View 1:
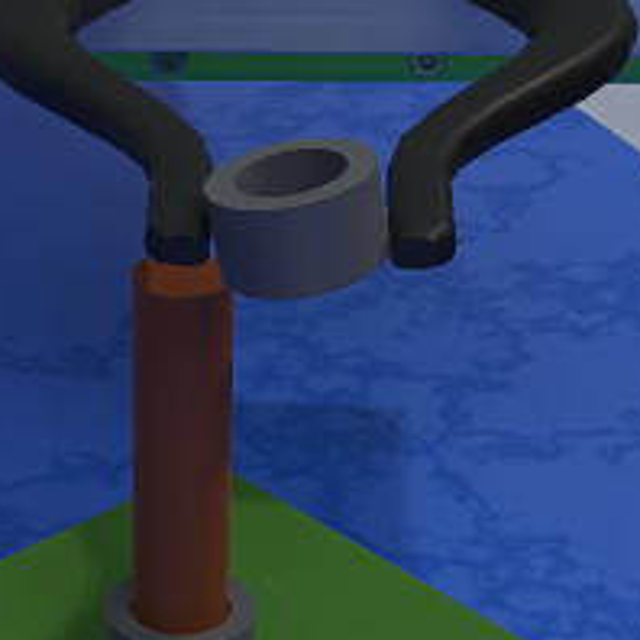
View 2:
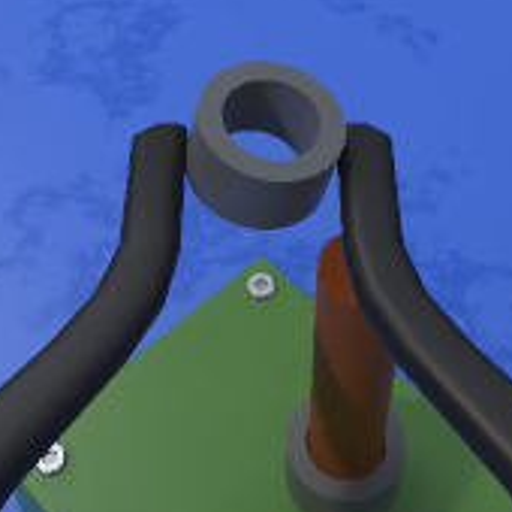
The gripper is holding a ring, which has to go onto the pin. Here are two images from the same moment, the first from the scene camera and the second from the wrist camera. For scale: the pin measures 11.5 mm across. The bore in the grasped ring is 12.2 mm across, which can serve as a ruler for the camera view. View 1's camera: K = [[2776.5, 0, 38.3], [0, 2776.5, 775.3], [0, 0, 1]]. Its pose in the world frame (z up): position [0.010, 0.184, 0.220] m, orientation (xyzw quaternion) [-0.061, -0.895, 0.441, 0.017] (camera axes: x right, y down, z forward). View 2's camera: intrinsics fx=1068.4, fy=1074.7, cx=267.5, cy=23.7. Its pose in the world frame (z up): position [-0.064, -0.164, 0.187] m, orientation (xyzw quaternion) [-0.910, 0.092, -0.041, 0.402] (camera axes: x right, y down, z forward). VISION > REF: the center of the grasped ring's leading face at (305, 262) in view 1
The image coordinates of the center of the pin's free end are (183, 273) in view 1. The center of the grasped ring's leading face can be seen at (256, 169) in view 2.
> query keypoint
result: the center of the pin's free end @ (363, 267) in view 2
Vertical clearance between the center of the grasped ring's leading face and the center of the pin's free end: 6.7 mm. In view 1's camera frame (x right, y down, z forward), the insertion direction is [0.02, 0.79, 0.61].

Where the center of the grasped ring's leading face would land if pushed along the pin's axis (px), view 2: (256, 202)
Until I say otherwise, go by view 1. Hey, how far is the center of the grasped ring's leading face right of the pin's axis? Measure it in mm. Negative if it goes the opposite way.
13.2
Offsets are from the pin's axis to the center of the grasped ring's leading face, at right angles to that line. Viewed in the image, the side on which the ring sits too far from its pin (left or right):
Right
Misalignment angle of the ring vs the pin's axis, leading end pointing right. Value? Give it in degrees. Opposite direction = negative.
11
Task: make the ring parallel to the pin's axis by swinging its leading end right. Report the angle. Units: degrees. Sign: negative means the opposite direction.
-11
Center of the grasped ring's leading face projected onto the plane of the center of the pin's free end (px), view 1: (303, 318)
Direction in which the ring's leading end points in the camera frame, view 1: [0.21, 0.82, 0.54]
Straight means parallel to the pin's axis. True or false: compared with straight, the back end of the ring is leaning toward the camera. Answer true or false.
false
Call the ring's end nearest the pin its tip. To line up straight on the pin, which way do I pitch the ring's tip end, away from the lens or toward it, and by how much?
Away from the lens, 3°
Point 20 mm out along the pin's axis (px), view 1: (184, 104)
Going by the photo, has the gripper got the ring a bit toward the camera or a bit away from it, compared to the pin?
A bit toward the camera, 10.2 mm.
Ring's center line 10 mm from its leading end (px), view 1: (290, 174)
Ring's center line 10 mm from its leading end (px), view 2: (271, 119)
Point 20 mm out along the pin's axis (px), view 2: (374, 161)
